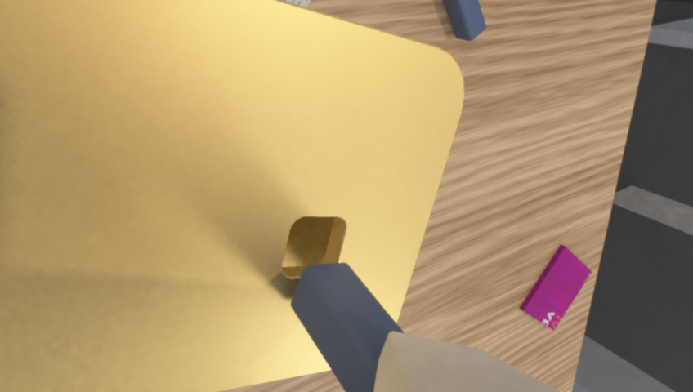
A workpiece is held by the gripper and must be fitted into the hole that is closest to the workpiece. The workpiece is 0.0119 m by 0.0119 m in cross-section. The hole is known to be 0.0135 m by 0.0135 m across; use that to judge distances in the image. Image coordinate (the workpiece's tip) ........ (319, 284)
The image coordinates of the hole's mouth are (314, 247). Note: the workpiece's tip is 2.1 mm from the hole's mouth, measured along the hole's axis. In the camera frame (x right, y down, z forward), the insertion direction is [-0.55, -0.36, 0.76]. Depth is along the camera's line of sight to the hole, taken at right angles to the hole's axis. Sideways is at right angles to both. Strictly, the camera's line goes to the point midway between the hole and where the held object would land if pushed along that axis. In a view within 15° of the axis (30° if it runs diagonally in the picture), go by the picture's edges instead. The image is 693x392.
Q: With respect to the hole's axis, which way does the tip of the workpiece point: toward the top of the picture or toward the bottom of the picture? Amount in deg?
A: up, 8°

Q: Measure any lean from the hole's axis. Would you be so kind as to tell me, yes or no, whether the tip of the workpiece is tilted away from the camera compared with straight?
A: No

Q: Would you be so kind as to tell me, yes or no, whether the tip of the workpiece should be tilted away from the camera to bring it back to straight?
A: Yes

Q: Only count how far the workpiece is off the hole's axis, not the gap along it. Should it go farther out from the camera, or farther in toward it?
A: Farther in toward the camera, 6 mm.

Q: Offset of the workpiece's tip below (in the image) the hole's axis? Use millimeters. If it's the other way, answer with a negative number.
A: 5

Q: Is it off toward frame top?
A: No
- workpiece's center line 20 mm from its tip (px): (369, 353)
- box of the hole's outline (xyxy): [279, 217, 348, 278]
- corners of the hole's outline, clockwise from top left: (293, 217), (348, 218), (333, 275), (279, 278)
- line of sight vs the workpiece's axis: 52°
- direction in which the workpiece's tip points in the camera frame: [-0.50, -0.52, 0.69]
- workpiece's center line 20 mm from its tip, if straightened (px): (374, 337)
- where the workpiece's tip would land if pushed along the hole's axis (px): (314, 280)
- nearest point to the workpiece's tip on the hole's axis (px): (320, 252)
